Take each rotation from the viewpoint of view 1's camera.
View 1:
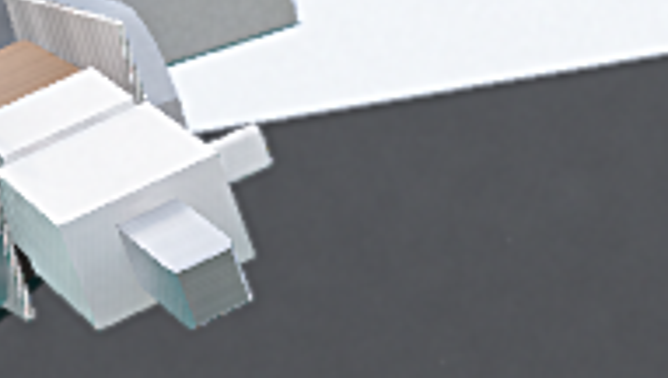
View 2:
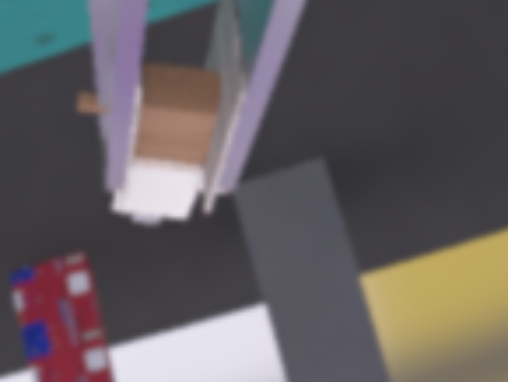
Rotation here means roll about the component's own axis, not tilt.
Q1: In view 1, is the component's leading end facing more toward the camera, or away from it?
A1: toward
